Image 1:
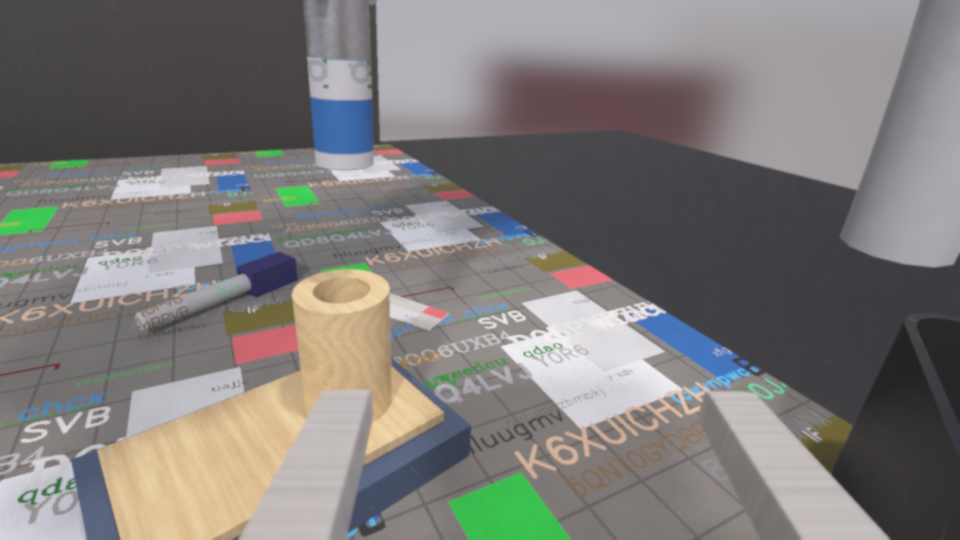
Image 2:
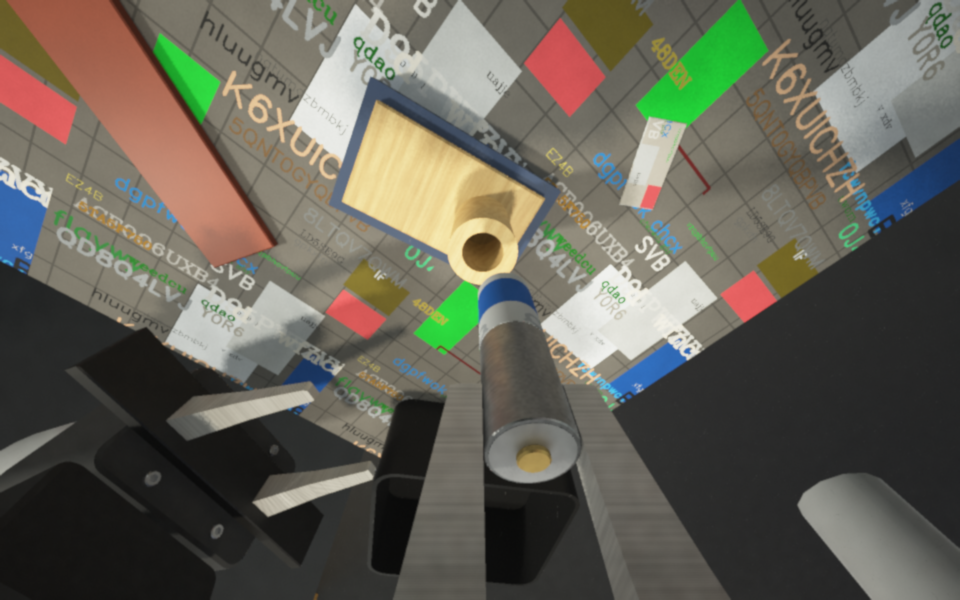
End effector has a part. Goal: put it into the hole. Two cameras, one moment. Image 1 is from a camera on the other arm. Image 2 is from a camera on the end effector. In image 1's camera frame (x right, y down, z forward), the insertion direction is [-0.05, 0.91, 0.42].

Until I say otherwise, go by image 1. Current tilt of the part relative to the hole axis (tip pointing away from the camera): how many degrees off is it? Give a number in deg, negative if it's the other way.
-1
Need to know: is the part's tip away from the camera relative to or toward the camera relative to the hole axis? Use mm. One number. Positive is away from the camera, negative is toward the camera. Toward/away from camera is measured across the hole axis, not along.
4.3
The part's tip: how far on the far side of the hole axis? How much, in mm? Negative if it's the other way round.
4.3
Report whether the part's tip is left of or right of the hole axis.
right
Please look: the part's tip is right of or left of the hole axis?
right
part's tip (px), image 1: (345, 164)
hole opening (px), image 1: (341, 289)
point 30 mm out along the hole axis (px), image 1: (334, 182)
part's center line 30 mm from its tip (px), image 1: (338, 34)
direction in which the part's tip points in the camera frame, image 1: [-0.05, 0.91, 0.41]
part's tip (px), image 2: (503, 295)
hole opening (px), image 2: (482, 252)
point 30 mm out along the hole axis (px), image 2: (484, 289)
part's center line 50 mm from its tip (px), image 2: (533, 454)
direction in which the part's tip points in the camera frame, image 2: [-0.02, -0.47, 0.88]
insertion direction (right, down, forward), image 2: [-0.01, -0.48, 0.88]
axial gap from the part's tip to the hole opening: 33.5 mm
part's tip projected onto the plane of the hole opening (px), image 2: (497, 252)
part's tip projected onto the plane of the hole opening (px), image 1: (352, 281)
